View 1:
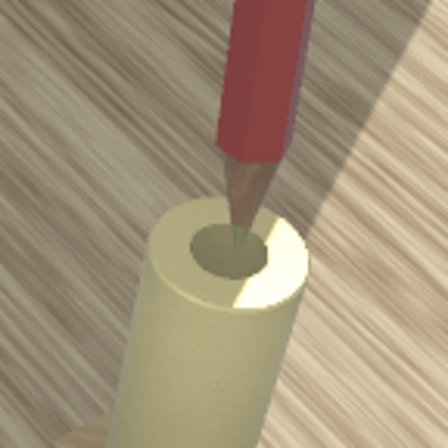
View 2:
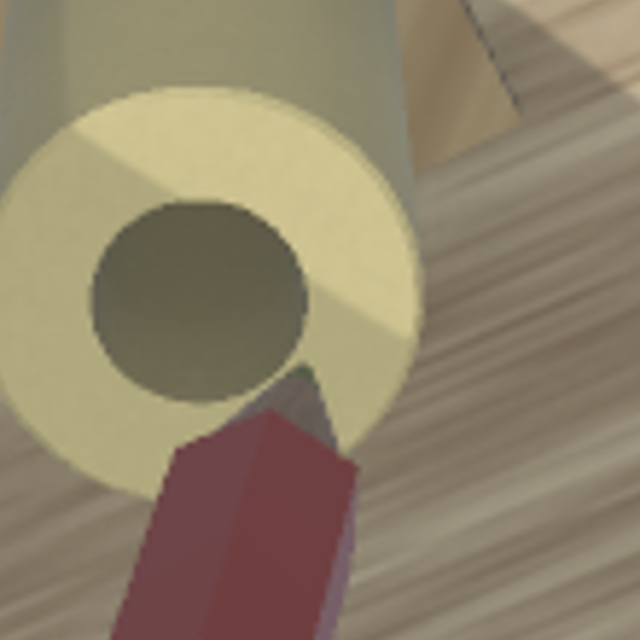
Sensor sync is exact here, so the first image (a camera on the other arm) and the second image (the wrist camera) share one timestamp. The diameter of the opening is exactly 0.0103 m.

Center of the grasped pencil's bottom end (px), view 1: x=238, y=245
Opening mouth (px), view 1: x=229, y=251
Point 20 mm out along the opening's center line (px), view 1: x=259, y=133
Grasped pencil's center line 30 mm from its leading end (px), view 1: x=269, y=35
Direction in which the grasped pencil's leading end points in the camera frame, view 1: [-0.02, 0.76, 0.65]
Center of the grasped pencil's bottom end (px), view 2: x=303, y=372
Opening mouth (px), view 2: x=198, y=302
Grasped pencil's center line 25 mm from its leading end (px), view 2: x=236, y=599
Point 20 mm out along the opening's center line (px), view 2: x=197, y=460
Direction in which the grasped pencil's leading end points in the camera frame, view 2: [0.17, -0.37, 0.91]
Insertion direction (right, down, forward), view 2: [0.05, -0.35, 0.94]
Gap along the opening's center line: 6 mm
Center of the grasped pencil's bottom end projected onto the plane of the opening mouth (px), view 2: x=301, y=327
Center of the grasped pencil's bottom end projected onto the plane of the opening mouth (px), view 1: x=229, y=278

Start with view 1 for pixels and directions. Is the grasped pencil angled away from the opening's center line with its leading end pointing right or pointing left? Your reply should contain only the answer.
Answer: Right

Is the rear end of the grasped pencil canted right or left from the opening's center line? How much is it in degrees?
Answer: Left, 5°

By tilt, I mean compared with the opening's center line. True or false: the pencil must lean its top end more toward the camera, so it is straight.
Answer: True

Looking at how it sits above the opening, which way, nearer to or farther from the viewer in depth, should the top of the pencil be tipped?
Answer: Toward the viewer

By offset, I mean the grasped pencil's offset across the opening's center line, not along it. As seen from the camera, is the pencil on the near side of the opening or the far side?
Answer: near

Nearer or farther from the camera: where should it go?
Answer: farther

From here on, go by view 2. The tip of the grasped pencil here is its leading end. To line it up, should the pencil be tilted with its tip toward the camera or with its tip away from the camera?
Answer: Tilt it 2° with its tip away from the camera.

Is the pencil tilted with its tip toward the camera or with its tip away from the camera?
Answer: It's tilted 2° with its tip toward the camera.
